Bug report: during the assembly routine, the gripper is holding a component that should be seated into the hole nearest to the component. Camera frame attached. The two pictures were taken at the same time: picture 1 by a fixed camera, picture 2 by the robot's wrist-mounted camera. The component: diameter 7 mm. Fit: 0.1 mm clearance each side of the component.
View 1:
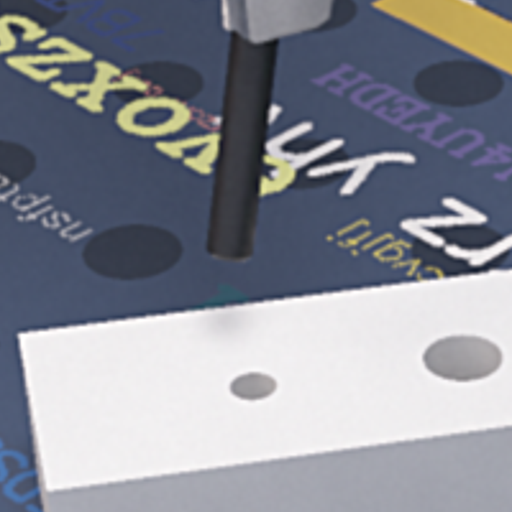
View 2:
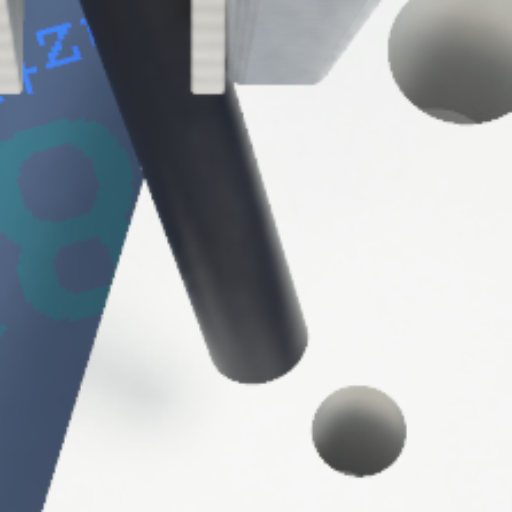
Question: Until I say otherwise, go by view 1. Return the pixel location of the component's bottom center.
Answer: (228, 256)

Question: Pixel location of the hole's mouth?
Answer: (253, 386)

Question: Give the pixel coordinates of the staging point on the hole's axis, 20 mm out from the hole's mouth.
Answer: (245, 276)

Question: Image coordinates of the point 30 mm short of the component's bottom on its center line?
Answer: (252, 58)

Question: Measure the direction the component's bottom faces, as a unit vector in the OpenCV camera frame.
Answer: [-0.16, 0.93, 0.35]

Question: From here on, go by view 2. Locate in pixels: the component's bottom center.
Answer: (260, 347)

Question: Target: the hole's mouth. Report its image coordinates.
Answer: (359, 430)

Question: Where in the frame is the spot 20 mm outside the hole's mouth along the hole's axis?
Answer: (378, 354)

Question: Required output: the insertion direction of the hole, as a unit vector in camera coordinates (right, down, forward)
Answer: [0.00, 0.21, 0.98]

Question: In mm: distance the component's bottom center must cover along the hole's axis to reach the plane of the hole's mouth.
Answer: 19 mm

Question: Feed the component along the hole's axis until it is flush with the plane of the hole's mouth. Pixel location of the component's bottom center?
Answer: (253, 418)

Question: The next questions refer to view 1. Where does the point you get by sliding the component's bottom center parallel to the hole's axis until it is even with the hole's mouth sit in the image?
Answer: (236, 357)

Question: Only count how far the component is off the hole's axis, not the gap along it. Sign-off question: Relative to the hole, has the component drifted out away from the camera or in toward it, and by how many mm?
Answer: Out away from the camera, 8 mm

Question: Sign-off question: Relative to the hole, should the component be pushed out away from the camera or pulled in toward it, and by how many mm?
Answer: In toward the camera, 8 mm

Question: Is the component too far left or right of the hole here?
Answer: left

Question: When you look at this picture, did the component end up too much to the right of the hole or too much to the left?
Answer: left

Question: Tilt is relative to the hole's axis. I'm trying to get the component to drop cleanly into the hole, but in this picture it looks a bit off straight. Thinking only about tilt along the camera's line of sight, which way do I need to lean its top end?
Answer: Toward the camera

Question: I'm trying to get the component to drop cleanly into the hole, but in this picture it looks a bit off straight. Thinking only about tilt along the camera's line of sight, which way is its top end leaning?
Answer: Away from the camera

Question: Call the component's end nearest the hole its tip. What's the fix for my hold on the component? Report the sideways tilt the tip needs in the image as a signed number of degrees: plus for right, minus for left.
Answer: 10.5°

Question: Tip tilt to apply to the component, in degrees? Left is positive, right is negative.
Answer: -10.5°

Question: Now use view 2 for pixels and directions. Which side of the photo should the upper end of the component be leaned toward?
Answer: The right.

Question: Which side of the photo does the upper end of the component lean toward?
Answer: The left.
